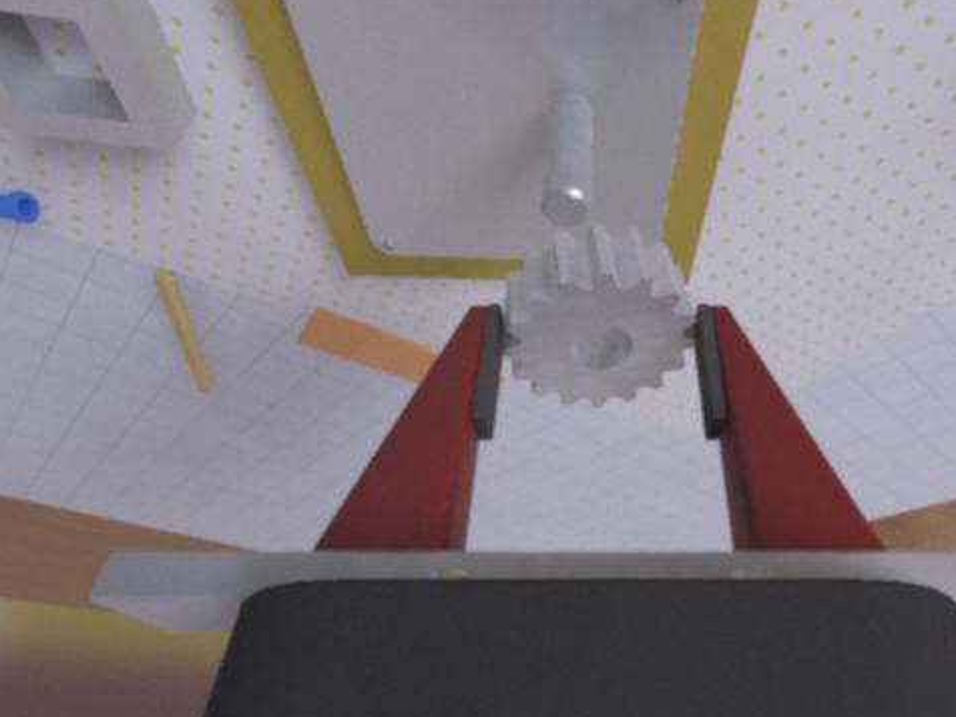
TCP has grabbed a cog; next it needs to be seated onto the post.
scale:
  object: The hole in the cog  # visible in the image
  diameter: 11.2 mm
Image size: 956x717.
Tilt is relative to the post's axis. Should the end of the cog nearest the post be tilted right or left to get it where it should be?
right
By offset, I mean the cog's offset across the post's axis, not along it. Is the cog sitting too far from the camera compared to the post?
No
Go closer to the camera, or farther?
Farther.
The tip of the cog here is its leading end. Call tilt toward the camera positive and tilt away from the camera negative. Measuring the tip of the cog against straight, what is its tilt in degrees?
-7°
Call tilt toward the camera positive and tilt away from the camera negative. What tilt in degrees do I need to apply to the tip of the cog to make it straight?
+7°
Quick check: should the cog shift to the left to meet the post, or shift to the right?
It should shift to the left.
